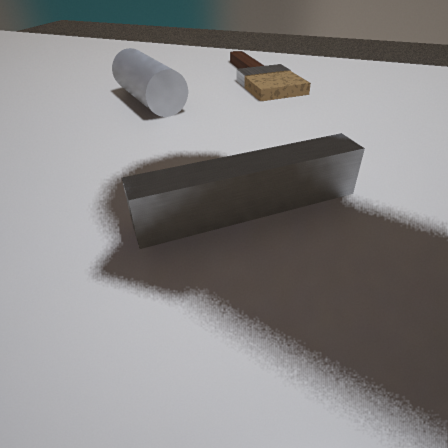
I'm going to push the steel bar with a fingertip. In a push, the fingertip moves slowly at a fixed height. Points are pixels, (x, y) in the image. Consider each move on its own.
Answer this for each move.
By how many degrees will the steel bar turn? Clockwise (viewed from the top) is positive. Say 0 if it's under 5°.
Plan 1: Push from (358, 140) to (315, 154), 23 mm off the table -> 0
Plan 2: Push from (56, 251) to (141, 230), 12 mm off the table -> 0
